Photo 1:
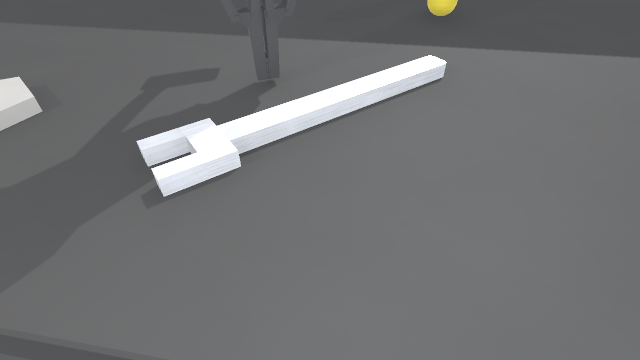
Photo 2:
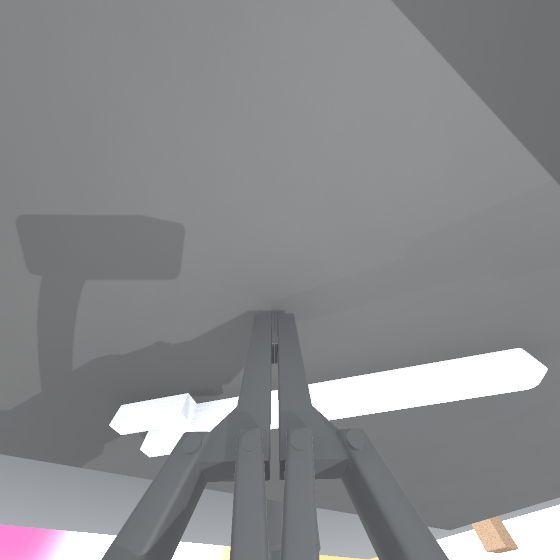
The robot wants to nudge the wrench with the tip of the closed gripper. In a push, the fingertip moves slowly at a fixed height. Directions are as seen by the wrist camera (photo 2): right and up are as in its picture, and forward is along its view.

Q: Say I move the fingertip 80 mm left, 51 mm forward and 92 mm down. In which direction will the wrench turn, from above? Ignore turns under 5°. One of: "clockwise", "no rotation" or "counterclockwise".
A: counterclockwise

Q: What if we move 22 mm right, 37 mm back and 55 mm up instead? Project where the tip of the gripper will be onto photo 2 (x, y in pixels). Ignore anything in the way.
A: [335, 184]
